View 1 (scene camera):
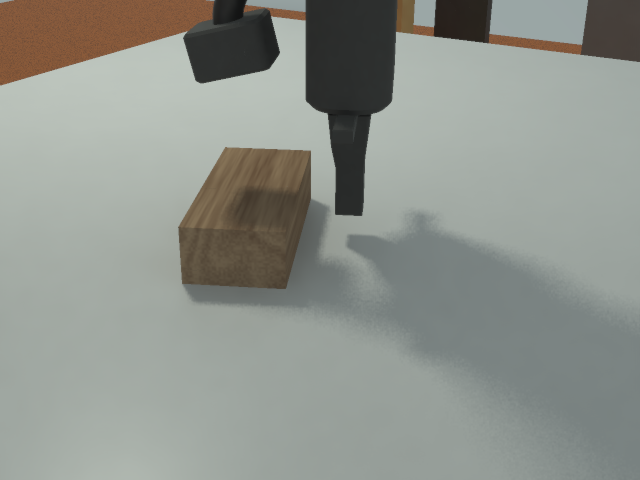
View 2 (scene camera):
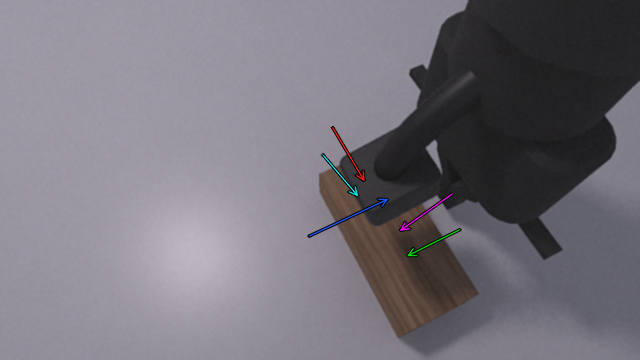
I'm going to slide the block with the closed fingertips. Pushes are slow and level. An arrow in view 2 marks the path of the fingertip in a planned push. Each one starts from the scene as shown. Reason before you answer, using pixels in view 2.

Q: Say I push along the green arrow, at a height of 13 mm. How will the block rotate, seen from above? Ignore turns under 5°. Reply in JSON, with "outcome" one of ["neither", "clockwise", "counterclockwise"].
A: Center of mass: (390, 237)
Path: (459, 229) to (408, 255)
Looking along the push, its line passes 14 mm left of the center of mass.
Pushing on the left turns it clockwise.
Answer: {"outcome": "clockwise"}

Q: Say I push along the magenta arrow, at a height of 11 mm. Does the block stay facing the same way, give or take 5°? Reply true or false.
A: Center of mass: (390, 237)
Path: (452, 194) to (401, 230)
Looking along the push, its line passes 1 mm right of the center of mass.
That leaves almost no lever to turn it.
Answer: true

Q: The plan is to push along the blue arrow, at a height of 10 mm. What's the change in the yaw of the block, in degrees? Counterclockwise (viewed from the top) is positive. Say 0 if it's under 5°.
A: Center of mass: (390, 237)
Path: (309, 236) to (387, 199)
Looking along the push, its line passes 24 mm left of the center of mass.
Pushing on the left turns it clockwise.
Answer: -37
